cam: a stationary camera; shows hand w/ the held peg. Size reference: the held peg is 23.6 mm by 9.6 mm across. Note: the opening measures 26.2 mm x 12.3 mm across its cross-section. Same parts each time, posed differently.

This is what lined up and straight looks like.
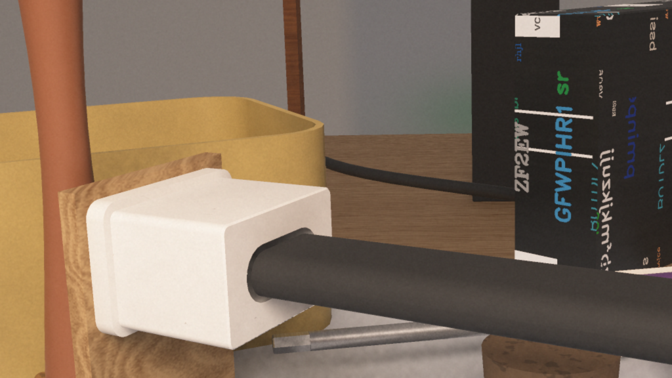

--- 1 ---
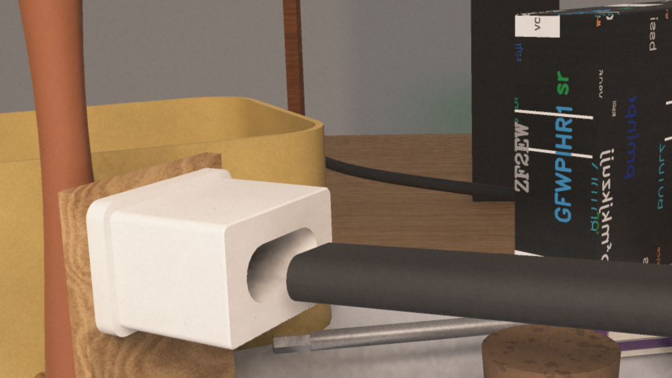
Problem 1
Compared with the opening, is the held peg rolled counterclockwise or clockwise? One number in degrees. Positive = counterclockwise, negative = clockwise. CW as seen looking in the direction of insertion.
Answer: -5
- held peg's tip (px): (313, 270)
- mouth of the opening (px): (283, 263)
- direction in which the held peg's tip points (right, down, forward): [-0.89, -0.03, 0.45]

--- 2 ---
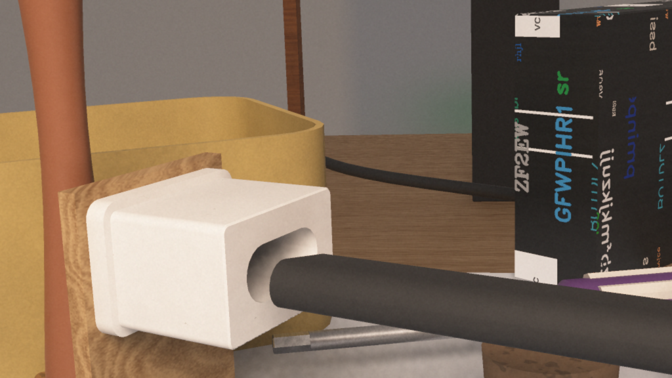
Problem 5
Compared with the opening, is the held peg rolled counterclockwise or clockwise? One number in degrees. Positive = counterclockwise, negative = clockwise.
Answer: -11
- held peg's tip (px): (303, 279)
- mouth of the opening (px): (283, 263)
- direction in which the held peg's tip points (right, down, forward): [-0.85, -0.08, 0.52]

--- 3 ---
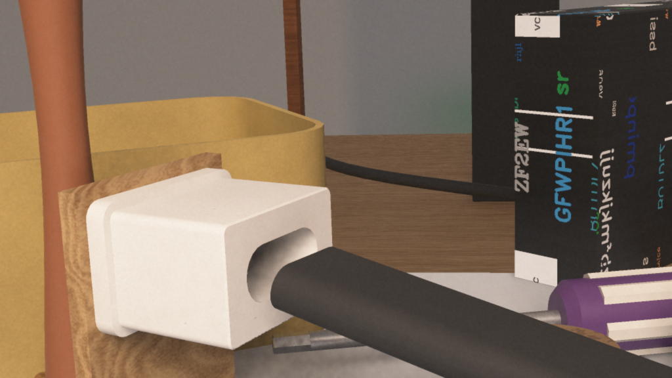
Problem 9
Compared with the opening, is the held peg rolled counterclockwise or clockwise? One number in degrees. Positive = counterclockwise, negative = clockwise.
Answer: 0
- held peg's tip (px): (306, 277)
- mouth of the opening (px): (283, 263)
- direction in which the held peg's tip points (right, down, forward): [-0.82, -0.26, 0.52]

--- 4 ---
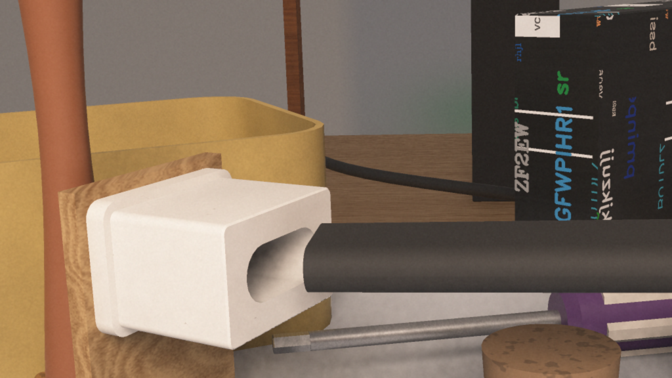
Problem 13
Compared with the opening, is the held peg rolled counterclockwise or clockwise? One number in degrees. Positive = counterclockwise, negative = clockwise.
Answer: 4
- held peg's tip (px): (315, 256)
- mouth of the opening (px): (283, 263)
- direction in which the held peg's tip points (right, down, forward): [-0.98, 0.02, 0.19]

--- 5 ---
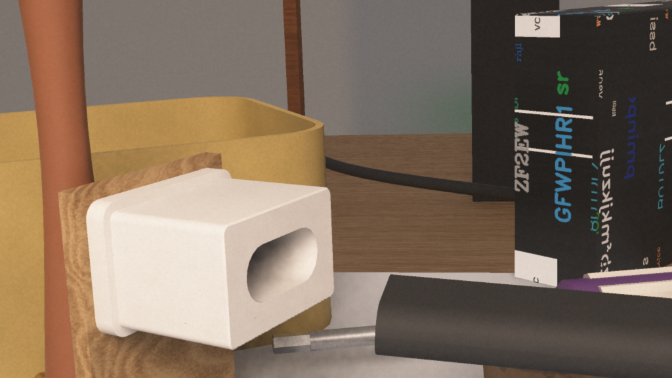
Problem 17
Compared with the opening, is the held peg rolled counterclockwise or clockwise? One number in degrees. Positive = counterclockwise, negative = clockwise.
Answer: 0
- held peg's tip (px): (383, 312)
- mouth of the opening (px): (283, 263)
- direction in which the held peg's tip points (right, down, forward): [-0.98, -0.07, 0.16]

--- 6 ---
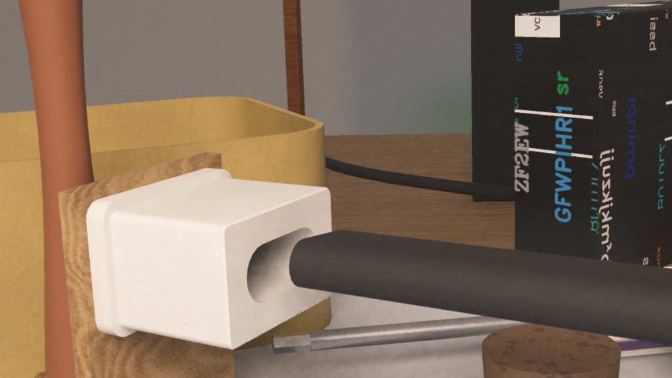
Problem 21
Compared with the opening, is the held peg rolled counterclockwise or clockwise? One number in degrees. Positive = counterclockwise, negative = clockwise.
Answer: -6
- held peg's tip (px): (321, 257)
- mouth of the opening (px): (283, 263)
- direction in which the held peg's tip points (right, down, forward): [-0.85, -0.08, 0.52]

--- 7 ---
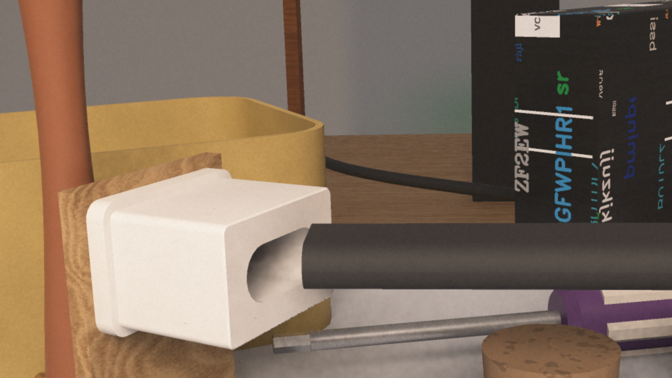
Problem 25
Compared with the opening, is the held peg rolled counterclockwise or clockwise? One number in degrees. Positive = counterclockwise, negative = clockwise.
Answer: 0
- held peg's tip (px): (308, 255)
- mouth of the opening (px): (283, 263)
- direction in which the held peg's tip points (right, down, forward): [-1.00, 0.01, 0.09]
